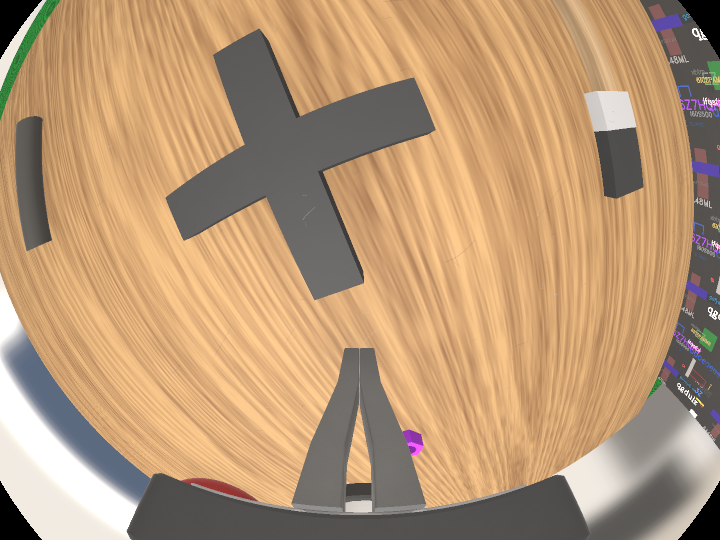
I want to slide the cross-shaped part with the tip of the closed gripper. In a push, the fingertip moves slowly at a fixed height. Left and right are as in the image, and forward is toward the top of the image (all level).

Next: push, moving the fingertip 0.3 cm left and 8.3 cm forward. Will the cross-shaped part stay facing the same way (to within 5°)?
No.

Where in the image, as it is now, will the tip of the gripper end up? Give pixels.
(352, 217)
